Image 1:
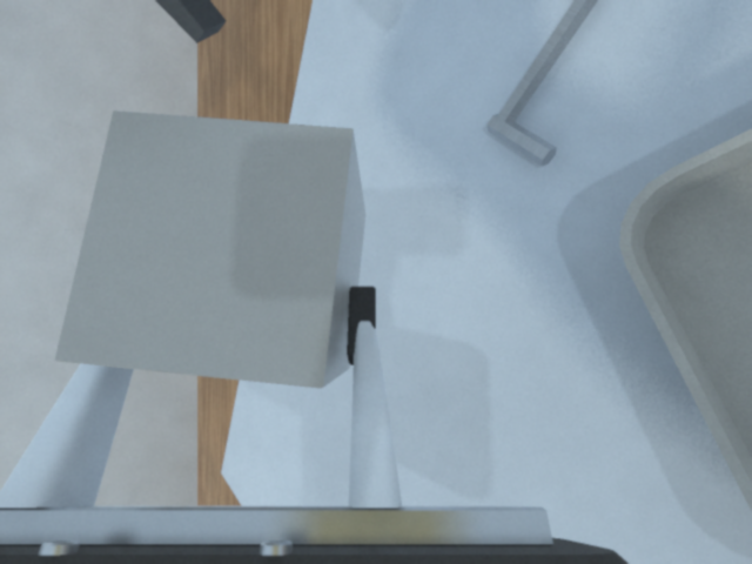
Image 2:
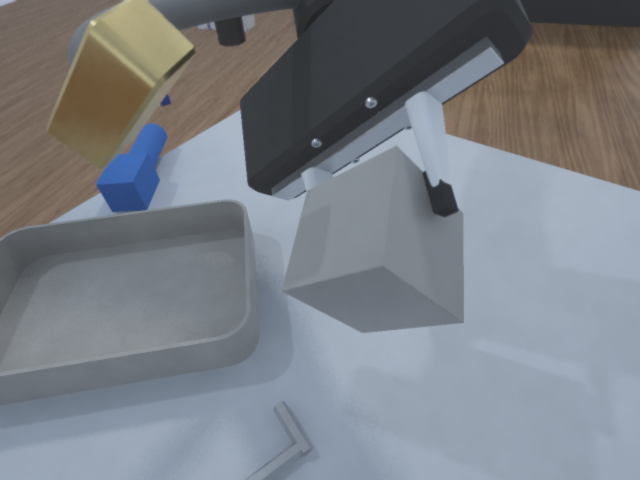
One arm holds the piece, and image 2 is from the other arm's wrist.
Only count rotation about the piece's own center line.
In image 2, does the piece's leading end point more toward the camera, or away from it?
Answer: Toward
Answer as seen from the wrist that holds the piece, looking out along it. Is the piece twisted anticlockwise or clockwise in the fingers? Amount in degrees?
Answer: Anticlockwise, 1 deg
